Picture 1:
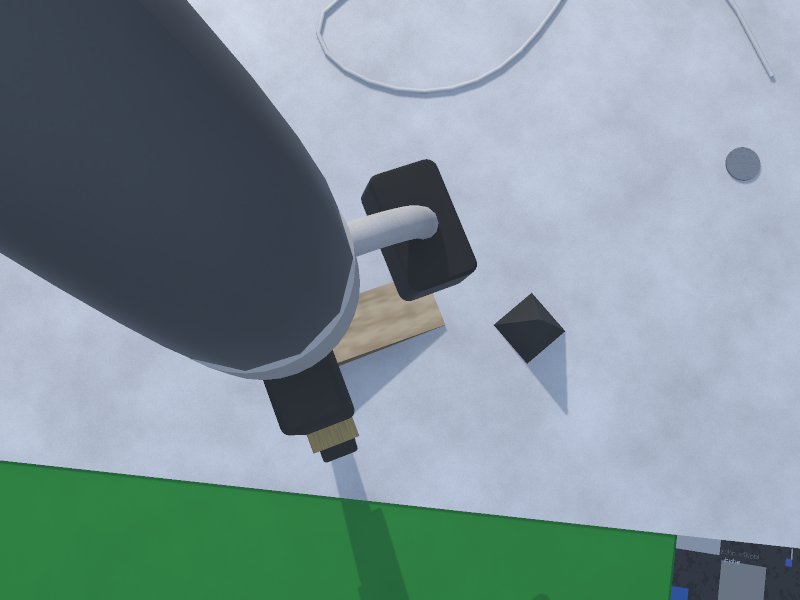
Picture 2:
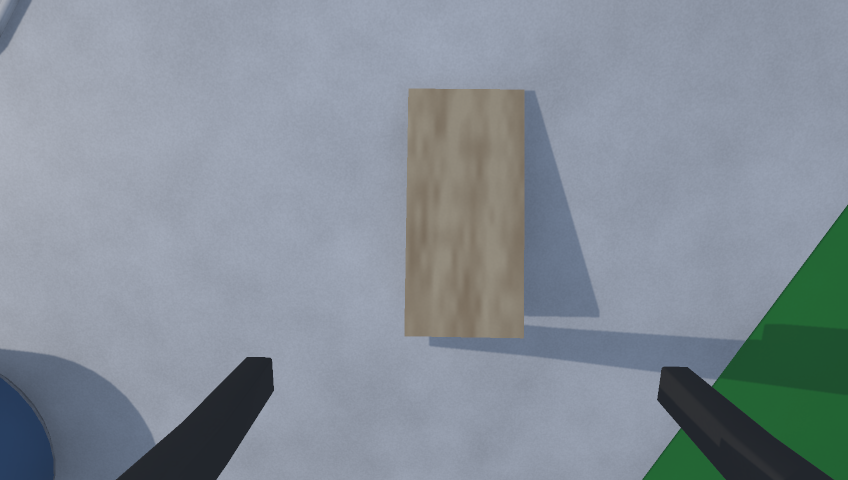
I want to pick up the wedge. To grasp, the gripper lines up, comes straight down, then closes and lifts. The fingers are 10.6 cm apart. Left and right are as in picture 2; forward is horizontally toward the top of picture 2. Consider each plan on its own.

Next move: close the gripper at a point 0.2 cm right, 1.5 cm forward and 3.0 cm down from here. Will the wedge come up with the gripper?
Yes

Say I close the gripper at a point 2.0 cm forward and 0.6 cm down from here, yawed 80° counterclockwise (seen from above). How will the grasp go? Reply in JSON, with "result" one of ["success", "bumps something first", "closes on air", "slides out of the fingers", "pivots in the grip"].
{"result": "closes on air"}

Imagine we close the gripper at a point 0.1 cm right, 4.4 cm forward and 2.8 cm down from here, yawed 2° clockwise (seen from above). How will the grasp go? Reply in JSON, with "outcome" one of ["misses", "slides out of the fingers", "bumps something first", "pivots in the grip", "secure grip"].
{"outcome": "secure grip"}

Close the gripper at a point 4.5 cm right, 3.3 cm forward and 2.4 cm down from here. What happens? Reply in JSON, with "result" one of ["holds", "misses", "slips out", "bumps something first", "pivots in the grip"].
{"result": "bumps something first"}

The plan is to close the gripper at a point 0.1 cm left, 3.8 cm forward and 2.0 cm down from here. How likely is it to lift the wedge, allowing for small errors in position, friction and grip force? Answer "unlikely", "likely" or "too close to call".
unlikely

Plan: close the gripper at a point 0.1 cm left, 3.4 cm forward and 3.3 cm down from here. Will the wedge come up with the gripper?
Yes.
